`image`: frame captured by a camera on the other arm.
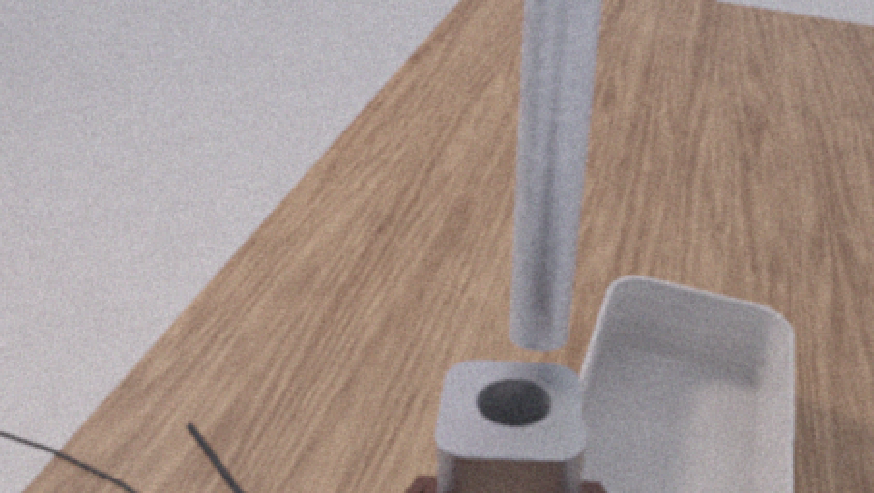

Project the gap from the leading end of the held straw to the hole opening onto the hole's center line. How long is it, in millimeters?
5 mm

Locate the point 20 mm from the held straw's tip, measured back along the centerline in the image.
(547, 218)

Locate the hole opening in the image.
(514, 401)

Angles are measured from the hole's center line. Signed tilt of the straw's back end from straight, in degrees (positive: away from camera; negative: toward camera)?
+3°

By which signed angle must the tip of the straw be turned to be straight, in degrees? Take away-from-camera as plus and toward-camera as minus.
+3°

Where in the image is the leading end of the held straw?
(538, 335)

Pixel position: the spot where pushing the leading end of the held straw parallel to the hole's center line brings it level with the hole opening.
(537, 358)

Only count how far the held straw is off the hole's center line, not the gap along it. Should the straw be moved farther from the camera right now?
No

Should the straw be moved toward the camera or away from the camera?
toward the camera

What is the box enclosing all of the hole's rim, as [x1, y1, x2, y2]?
[475, 378, 552, 427]
